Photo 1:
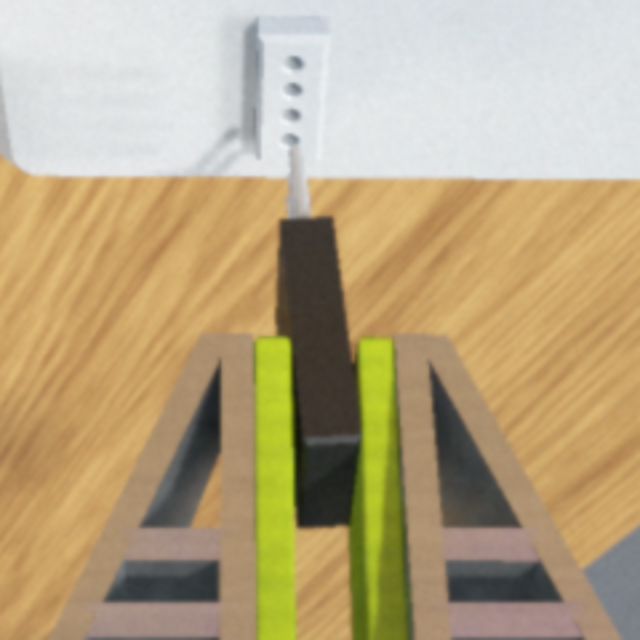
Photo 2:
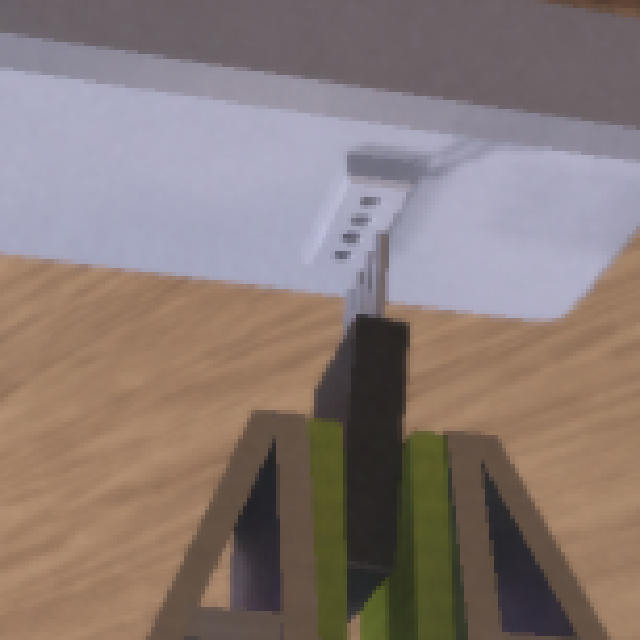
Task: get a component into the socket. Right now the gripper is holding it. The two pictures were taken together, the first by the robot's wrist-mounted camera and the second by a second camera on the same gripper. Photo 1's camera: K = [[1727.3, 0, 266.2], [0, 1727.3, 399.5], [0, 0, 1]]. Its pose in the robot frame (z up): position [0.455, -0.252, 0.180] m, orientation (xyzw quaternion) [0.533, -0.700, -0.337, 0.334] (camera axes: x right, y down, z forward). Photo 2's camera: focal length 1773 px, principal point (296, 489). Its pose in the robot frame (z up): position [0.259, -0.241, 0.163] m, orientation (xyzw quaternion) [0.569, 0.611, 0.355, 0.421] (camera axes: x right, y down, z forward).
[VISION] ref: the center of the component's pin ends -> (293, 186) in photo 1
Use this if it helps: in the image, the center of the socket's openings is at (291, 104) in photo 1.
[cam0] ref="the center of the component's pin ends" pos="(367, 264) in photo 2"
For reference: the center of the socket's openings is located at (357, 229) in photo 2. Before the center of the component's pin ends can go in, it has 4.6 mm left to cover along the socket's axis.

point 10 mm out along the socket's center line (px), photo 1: (293, 215)
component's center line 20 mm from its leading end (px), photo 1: (321, 430)
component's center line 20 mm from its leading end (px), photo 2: (347, 537)
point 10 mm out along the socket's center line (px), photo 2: (356, 357)
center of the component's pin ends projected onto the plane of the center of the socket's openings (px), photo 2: (367, 205)
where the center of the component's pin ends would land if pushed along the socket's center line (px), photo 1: (292, 137)
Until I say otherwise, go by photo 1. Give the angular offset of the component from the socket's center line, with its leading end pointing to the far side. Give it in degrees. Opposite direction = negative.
-1
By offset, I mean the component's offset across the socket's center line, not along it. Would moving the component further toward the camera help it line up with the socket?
Yes
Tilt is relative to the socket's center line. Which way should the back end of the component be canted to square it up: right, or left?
It should be canted left.
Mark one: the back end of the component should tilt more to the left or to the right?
left
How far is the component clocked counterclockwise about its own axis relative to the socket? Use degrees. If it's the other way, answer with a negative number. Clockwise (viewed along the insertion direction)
0
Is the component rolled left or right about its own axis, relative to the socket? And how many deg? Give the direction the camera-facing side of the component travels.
0°
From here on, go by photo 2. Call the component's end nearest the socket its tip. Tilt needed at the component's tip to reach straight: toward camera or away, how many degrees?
Toward, 2°
